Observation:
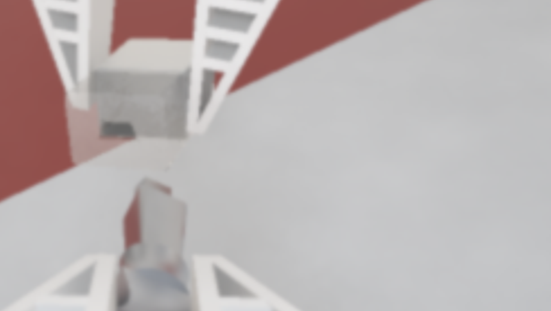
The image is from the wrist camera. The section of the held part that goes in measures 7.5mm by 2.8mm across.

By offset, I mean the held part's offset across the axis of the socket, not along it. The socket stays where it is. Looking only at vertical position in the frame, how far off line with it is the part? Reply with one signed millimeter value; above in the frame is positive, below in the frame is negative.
-5.5 mm
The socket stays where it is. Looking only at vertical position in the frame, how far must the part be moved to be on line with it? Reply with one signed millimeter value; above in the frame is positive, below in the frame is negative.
+5.5 mm
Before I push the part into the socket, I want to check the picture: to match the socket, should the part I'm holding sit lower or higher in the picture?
higher
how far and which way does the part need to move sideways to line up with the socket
12.6 mm left
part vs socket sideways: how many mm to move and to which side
12.6 mm, left
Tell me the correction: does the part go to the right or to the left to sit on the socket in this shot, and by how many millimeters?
To the left, 12.6 millimeters
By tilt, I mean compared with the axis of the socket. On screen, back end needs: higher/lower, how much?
Lower, 8°
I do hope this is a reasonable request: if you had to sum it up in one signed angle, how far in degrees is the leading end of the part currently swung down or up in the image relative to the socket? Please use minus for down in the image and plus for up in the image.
-8°
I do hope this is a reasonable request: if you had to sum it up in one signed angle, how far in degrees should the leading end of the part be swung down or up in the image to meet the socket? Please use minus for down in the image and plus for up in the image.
+8°
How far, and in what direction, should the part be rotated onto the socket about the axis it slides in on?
28 degrees counterclockwise
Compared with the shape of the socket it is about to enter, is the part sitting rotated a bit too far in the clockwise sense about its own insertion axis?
Yes
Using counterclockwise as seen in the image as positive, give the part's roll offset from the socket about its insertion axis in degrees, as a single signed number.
-28
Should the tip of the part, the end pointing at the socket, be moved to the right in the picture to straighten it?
Yes
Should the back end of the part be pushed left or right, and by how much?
Left, 17°
